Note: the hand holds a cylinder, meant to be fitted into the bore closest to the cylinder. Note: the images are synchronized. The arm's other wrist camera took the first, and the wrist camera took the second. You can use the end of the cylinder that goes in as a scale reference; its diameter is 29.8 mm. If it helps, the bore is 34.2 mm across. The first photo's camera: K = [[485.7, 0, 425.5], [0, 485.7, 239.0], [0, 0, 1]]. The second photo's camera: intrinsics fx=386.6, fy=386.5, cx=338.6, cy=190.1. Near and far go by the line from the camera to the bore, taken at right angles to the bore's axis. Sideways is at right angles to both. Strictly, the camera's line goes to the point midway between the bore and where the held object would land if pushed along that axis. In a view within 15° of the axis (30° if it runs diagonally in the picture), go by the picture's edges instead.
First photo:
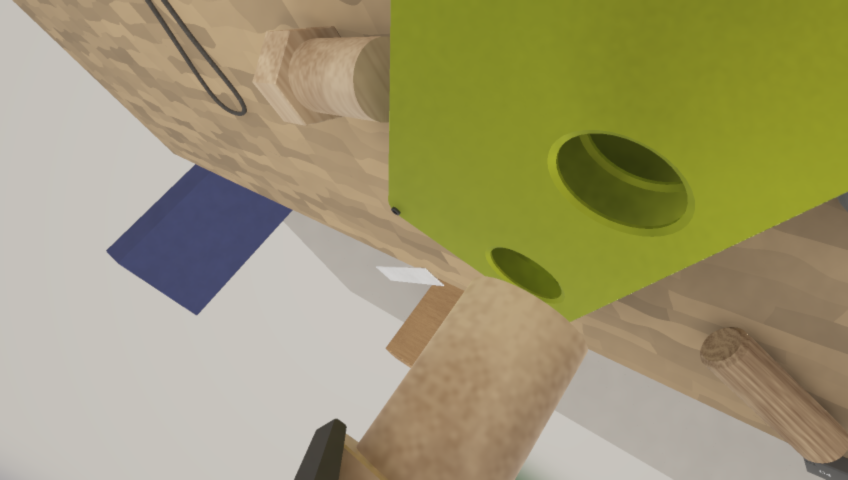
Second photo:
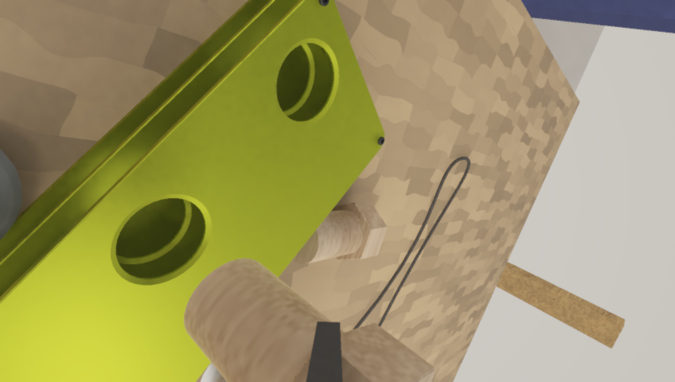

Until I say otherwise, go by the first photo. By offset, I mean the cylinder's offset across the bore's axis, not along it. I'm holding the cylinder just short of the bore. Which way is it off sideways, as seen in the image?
Left.
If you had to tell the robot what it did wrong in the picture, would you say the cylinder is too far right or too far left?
I'd say it's too far left.
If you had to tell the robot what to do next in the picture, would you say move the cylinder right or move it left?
I'd say move it right.
